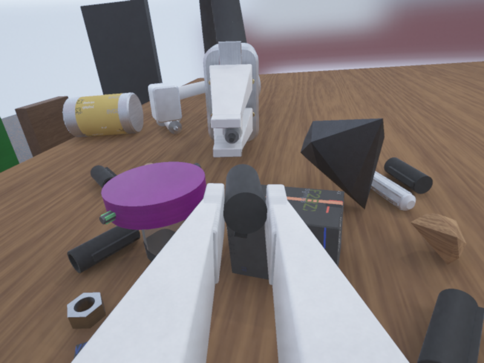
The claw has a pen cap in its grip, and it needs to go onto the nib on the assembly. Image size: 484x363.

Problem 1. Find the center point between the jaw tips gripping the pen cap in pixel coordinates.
(245, 207)

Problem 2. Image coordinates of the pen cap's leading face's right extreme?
(258, 180)

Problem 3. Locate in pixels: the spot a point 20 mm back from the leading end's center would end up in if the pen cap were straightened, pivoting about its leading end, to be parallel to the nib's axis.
(242, 199)

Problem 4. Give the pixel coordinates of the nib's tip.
(231, 140)

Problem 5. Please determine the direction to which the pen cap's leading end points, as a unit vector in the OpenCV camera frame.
[-0.02, -0.28, 0.96]

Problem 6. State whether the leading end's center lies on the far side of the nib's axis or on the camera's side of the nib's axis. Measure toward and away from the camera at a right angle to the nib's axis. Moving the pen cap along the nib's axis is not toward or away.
Camera's side

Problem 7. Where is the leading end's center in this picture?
(242, 179)

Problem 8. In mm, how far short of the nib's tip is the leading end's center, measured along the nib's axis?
66.1 mm

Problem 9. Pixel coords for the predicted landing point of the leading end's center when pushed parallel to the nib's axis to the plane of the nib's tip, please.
(242, 138)

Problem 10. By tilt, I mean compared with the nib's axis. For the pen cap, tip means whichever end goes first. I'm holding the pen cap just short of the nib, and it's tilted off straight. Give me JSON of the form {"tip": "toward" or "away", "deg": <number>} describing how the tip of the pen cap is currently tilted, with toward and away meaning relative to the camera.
{"tip": "away", "deg": 9}

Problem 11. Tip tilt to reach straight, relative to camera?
9° toward the camera.
